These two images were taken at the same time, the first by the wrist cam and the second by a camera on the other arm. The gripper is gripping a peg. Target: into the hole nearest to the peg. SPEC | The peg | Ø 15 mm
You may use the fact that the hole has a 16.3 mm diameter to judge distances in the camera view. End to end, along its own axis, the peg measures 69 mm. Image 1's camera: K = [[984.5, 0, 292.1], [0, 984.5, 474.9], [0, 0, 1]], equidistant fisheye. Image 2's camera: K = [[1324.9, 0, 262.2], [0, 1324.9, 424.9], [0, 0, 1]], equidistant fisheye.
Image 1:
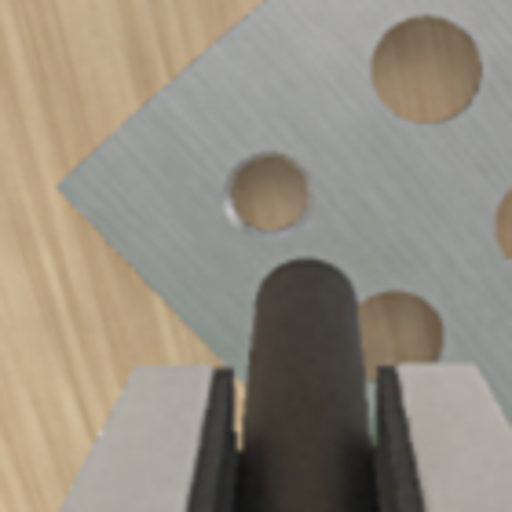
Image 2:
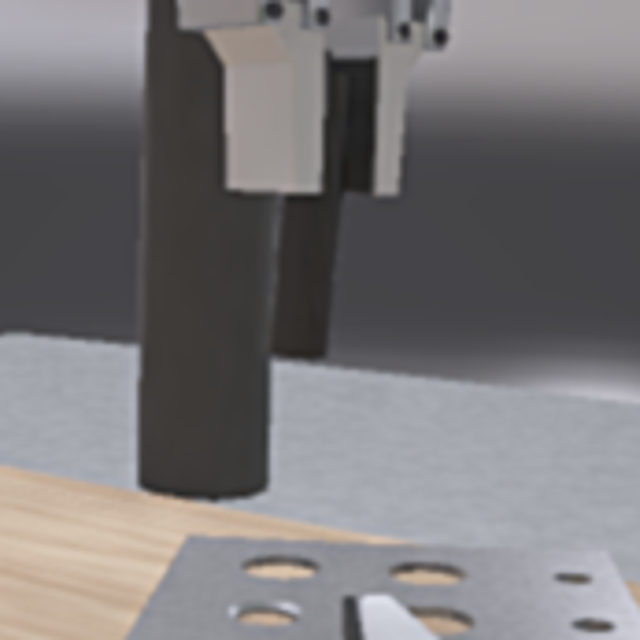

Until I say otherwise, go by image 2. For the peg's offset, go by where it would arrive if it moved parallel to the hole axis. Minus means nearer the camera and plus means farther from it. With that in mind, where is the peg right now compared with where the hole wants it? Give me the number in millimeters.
+4.2 mm

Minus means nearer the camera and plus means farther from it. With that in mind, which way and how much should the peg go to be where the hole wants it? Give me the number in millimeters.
-4.2 mm

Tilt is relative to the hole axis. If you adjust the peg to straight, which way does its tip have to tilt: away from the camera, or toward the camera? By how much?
Toward the camera, 4 degrees

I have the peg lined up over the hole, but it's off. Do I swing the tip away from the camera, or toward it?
Toward the camera.

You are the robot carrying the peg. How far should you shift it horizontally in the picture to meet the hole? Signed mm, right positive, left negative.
-6.4 mm

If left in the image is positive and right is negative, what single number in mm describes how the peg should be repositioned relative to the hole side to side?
+6.4 mm

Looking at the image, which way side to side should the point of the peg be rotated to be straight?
Right
